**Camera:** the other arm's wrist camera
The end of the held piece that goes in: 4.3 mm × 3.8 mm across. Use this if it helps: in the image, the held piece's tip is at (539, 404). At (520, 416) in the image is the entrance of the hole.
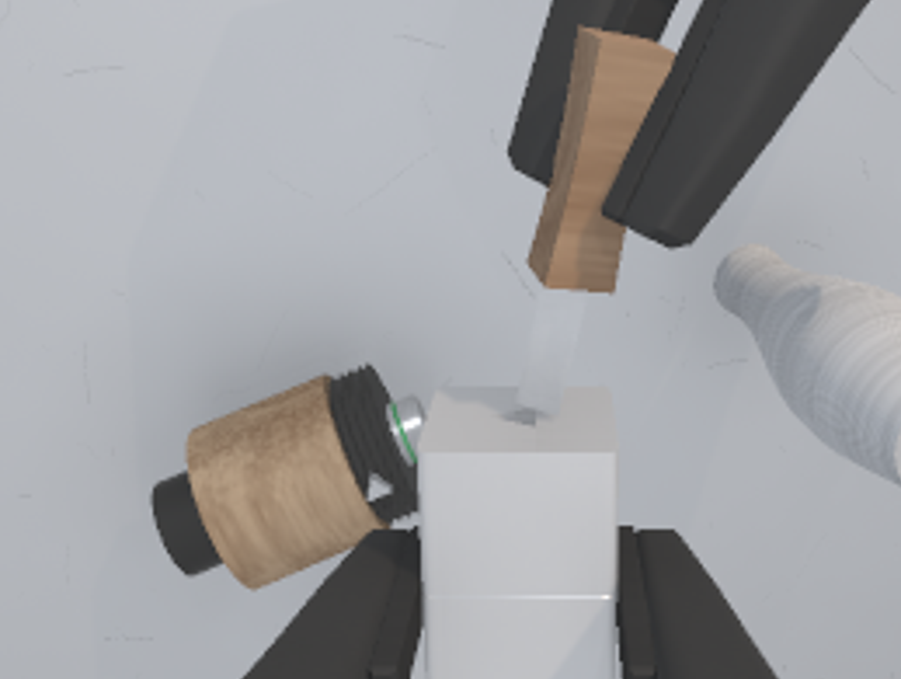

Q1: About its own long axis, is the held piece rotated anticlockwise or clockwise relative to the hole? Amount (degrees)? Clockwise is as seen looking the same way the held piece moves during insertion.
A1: Unclear from this view: probably between 14° anticlockwise and 51° anticlockwise. A closer look or another angle would help.
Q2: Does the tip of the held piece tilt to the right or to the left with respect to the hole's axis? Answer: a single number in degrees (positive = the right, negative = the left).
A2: -12
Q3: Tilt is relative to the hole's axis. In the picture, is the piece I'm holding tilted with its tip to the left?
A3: Yes
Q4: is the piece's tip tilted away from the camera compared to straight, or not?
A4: yes
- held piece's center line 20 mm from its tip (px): (585, 212)
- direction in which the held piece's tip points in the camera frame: [-0.21, 0.91, 0.36]
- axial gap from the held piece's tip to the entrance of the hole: 1.2 mm
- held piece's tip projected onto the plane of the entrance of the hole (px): (539, 416)
